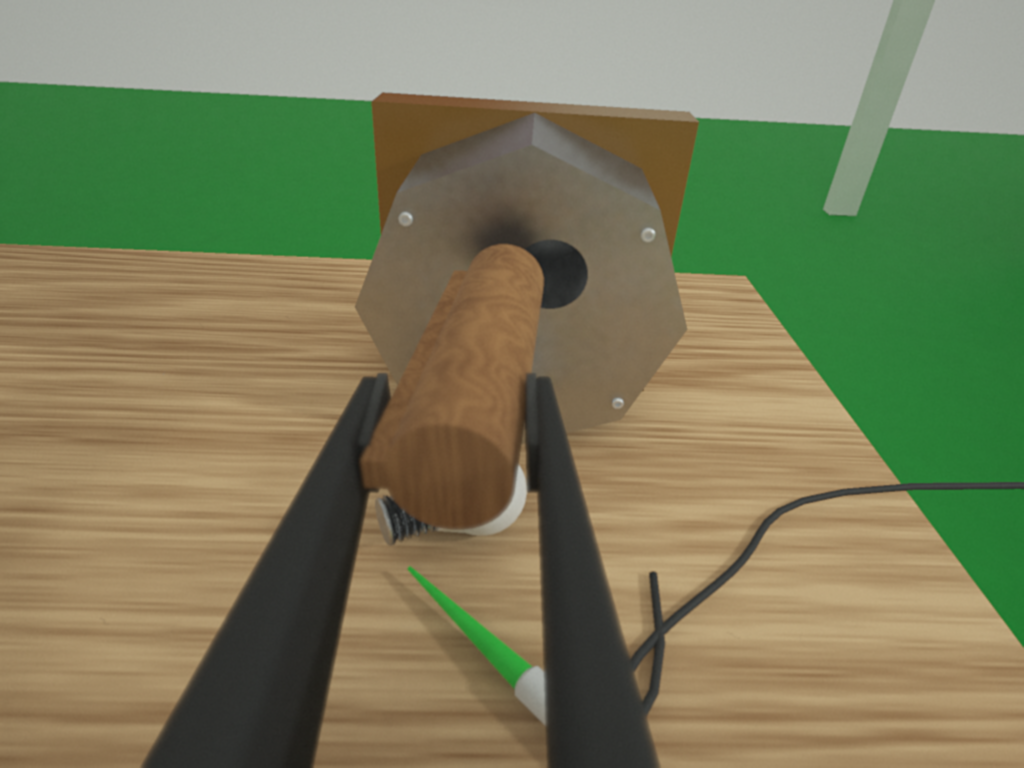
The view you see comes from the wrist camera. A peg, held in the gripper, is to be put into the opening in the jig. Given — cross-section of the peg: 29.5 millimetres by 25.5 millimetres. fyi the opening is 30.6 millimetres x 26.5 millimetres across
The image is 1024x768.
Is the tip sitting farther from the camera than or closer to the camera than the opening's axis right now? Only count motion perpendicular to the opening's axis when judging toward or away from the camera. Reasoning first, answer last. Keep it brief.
Tip at x=505, y=281, opening at x=550, y=275
Gap along the axis ≈ 14.8 mm
Pushed straight in, it lands at x=507, y=263
Its miss has a component of 9.1 px closer to the camera
Scale that way ≈ 2.65 px/mm
Offset = 9.1 / 2.65 = 3.4 mm
So: Closer

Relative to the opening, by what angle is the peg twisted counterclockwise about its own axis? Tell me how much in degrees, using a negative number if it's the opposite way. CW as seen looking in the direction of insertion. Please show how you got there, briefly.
Across its tip, its midline runs from x=460, y=280 to x=549, y=283
Matched to the opening, that would run from x=460, y=278 to x=549, y=285
So it's rolled about 3° counterclockwise
So: 3

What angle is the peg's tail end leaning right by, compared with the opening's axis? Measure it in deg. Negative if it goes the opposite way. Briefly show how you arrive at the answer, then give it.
Tip at x=505, y=281
50 mm back along its center line: x=485, y=352
If it were straight, that would be at x=494, y=362
The difference has a component of 9.5 px left
At about 3.8 px/mm, that's 9.5 / 3.8 = 2.5 mm
Its tail end leans asin(2.5 / 50) = 3° that way, so its tip points right
So: -3

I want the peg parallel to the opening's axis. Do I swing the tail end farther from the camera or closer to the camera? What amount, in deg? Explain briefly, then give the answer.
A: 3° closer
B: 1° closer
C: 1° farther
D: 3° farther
If it were straight, the peg would be seen about 25° from end-on
It's seen about 22° from end-on
Its tail end leans 25 - 22 = 3° closer to the camera, so its tip points farther from the camera
So: D

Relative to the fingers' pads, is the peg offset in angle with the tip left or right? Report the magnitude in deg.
5° right
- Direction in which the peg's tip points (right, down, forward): [0.09, -0.51, 0.86]
